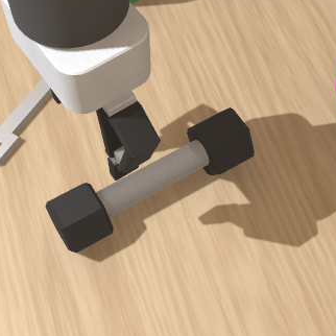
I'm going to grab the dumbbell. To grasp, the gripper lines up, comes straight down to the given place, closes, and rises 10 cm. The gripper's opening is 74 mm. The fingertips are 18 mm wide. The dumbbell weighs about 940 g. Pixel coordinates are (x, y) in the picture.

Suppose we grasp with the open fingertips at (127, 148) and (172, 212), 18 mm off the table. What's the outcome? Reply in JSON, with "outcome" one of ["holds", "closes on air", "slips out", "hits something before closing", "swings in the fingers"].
{"outcome": "holds"}
